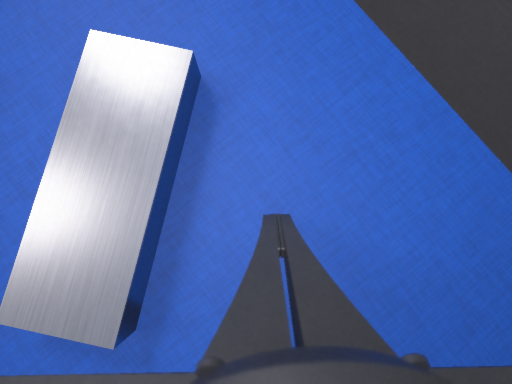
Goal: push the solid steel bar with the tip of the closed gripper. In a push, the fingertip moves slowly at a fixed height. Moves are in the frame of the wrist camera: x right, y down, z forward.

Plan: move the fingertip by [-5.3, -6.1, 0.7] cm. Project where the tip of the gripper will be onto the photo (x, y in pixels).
[153, 76]

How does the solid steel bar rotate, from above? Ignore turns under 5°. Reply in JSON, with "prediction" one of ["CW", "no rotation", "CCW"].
{"prediction": "CCW"}
